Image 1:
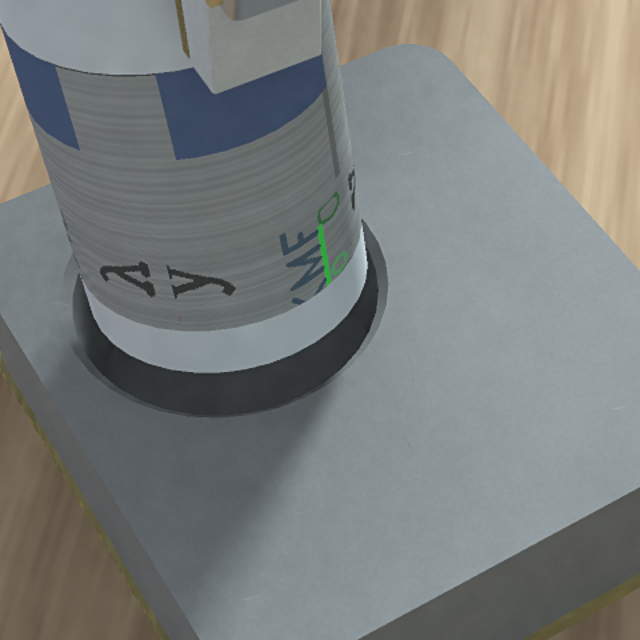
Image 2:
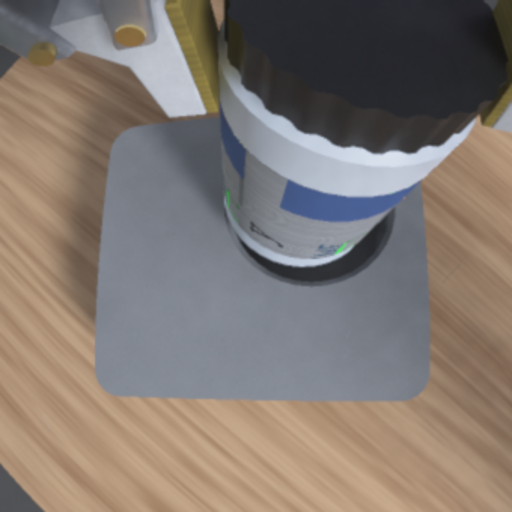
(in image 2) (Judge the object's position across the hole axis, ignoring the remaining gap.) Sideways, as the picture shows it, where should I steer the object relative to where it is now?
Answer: Further right
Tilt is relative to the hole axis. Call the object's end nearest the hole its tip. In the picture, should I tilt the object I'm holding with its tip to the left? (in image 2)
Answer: No
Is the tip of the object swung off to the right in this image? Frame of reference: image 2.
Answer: No.
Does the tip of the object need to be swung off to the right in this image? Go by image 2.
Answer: Yes.
